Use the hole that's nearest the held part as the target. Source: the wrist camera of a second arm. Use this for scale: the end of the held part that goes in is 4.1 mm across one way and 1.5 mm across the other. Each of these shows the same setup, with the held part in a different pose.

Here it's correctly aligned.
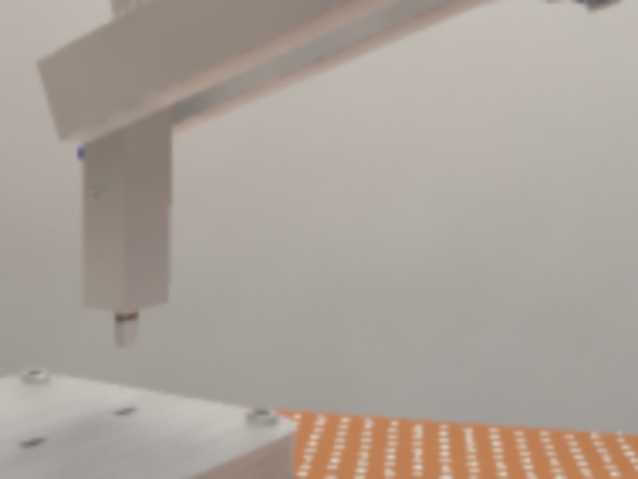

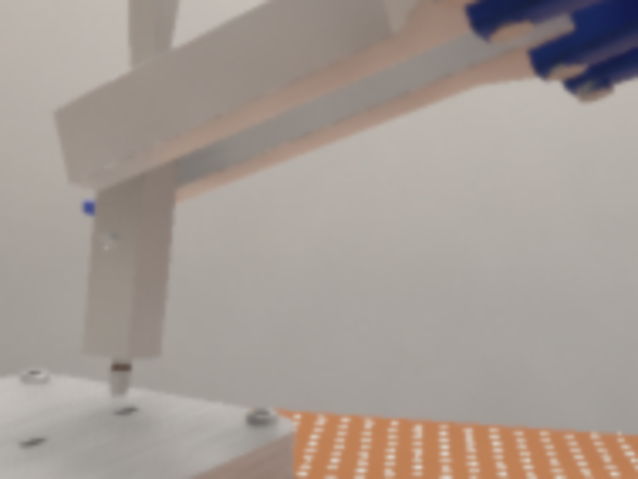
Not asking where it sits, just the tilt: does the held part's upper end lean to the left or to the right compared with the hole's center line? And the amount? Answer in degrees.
4 degrees right

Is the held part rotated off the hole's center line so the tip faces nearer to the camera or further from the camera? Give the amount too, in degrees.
8 degrees nearer

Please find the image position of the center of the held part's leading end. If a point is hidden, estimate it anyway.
(118, 396)

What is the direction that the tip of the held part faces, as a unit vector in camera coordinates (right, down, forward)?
[-0.09, 0.99, 0.05]
